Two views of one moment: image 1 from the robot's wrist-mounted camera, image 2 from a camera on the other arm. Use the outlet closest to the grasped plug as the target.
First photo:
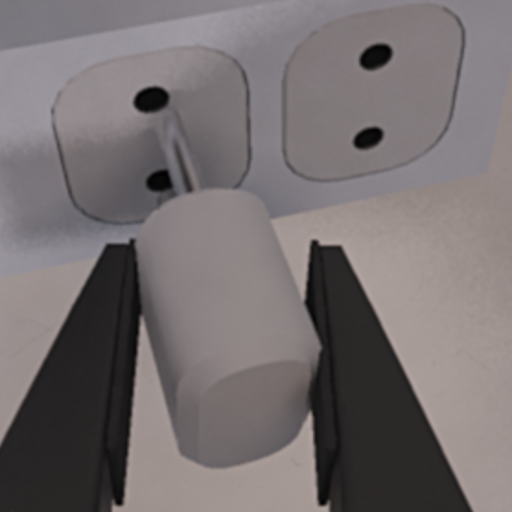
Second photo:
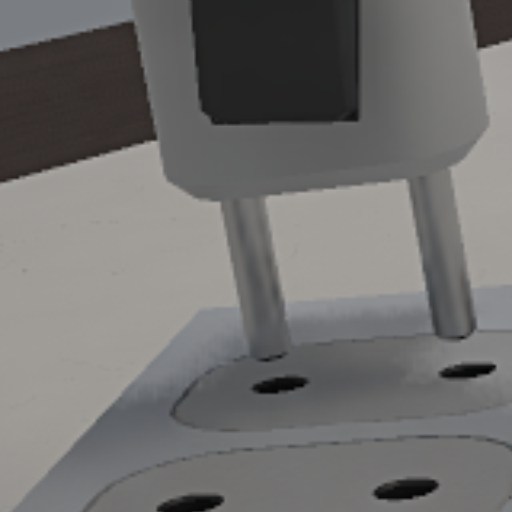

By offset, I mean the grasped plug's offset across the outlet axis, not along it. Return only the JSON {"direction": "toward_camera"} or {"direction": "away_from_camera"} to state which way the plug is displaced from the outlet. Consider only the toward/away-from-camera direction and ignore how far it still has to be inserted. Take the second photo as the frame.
{"direction": "toward_camera"}
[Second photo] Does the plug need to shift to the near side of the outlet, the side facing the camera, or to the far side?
far
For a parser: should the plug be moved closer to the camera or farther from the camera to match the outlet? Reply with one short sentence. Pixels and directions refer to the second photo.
It should be moved farther from the camera.
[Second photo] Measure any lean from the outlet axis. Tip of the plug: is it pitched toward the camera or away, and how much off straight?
Away, 2°
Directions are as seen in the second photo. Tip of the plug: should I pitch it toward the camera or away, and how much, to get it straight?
Toward, 2°
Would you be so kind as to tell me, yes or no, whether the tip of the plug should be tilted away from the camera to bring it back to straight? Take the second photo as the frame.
No
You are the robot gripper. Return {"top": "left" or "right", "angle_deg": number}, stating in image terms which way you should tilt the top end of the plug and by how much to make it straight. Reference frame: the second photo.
{"top": "right", "angle_deg": 3}
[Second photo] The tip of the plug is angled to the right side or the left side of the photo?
It is angled to the right side.
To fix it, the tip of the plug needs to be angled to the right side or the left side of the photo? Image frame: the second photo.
It needs to be angled to the left side.
